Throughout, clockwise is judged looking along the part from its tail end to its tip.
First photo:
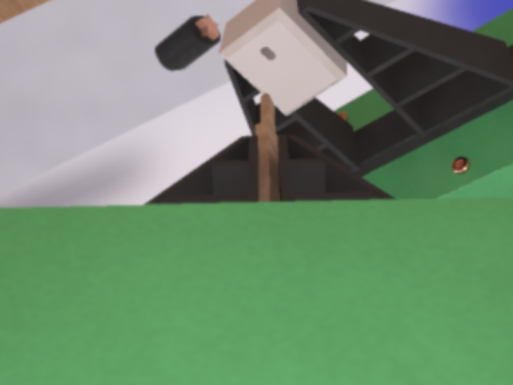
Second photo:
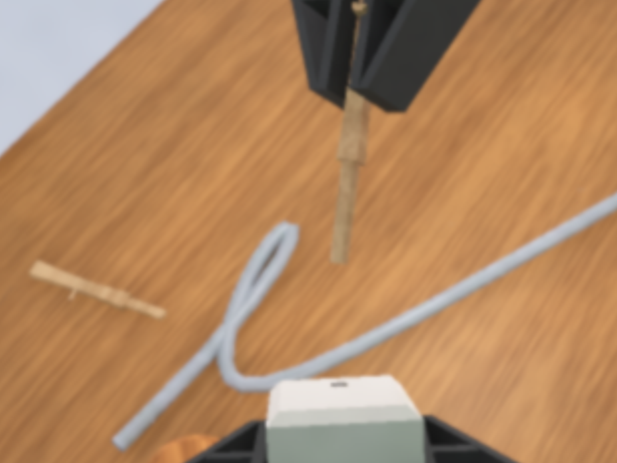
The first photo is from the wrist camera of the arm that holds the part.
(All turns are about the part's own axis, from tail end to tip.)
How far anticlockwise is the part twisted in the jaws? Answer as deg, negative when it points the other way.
25
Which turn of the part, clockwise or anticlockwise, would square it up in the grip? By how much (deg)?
25 degrees clockwise
